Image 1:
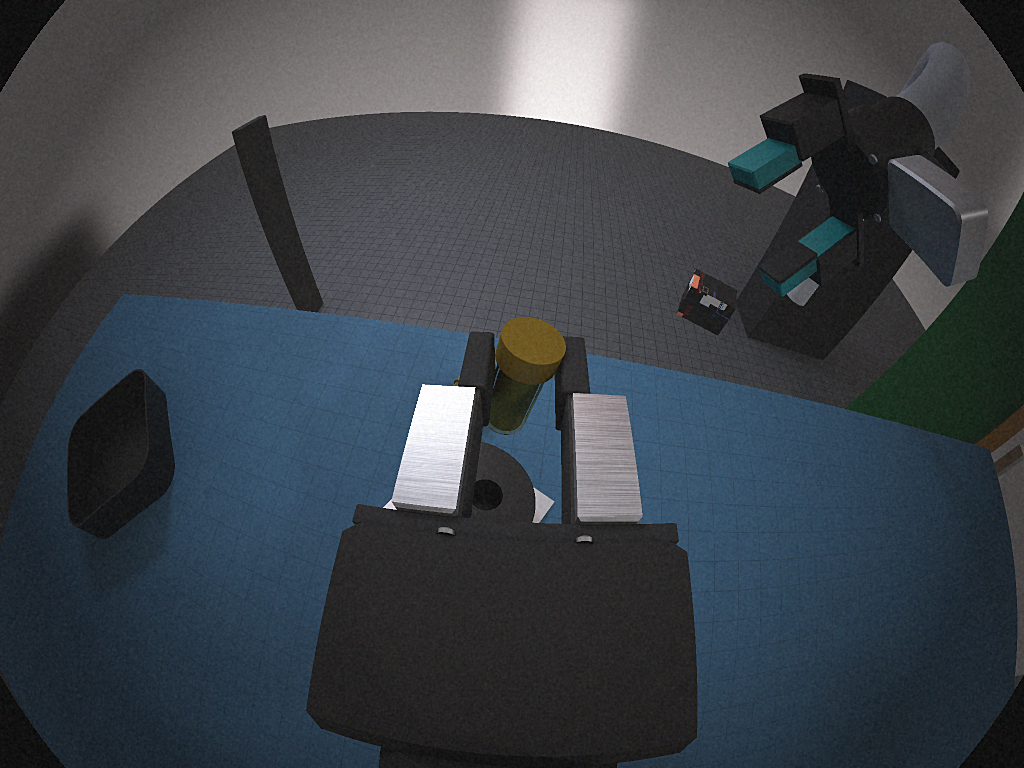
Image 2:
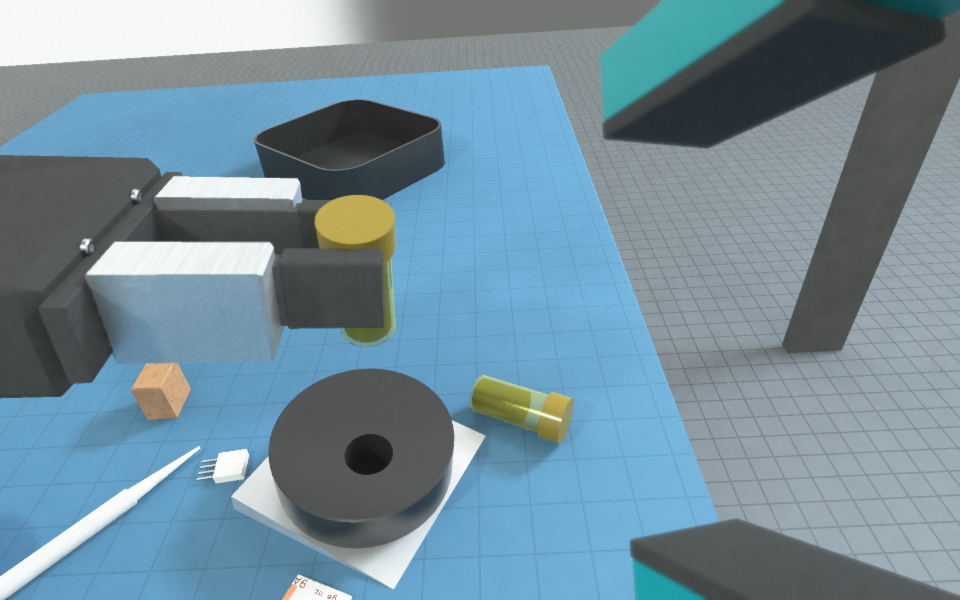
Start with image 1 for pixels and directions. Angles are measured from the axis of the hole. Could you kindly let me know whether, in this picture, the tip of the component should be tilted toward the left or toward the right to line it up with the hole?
The tip should be tilted toward the right.
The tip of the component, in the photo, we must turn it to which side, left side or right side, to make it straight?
right
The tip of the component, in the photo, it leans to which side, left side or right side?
left
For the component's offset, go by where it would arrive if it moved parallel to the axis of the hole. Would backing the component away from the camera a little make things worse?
Yes
